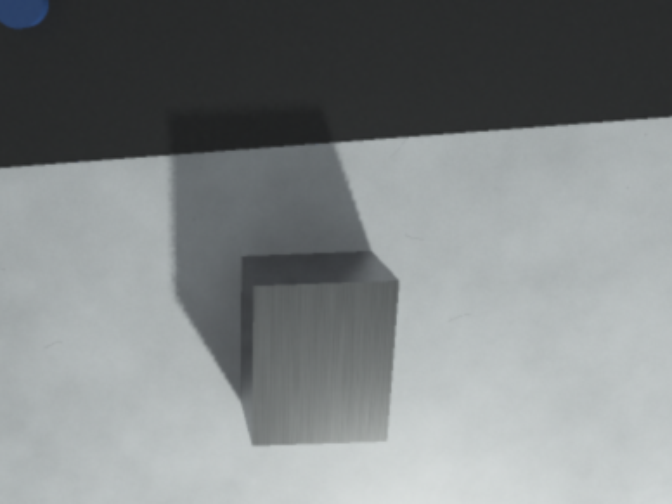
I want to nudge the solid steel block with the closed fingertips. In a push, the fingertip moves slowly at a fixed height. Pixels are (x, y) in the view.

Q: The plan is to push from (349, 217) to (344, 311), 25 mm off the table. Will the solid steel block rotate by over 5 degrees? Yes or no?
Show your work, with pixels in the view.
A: In the view, it goes mostly down.
The center of mass is at (312, 347).
The push's line passes right of the center of mass.
Pushing down, right of the center of mass, turns it clockwise.
Answer: Yes
